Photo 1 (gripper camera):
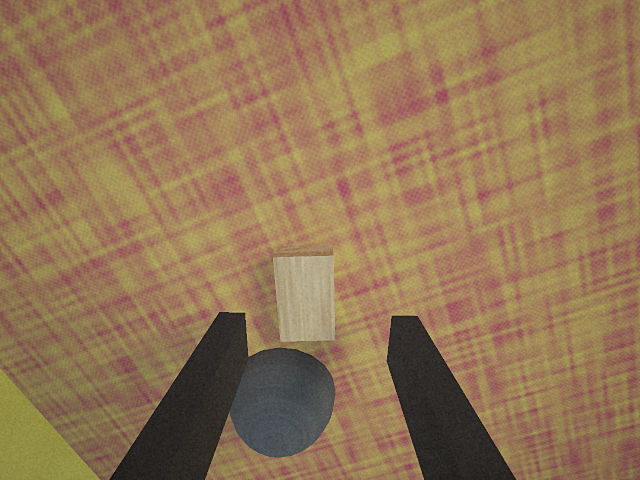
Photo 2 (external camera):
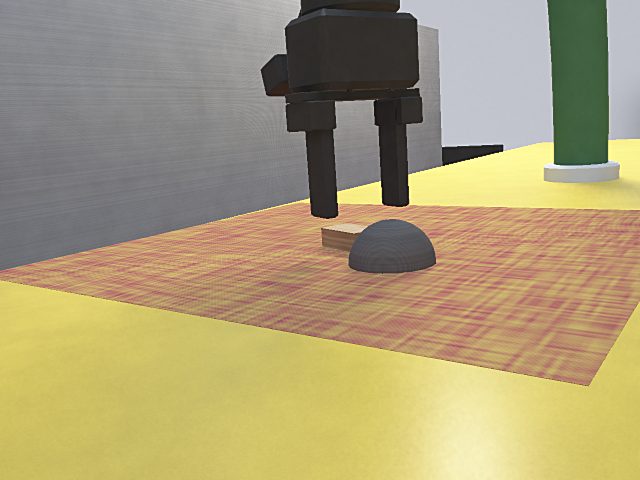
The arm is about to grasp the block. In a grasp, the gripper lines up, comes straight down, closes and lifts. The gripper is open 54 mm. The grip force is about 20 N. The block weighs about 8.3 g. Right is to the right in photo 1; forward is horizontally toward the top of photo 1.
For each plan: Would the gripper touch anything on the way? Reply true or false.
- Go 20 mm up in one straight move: false
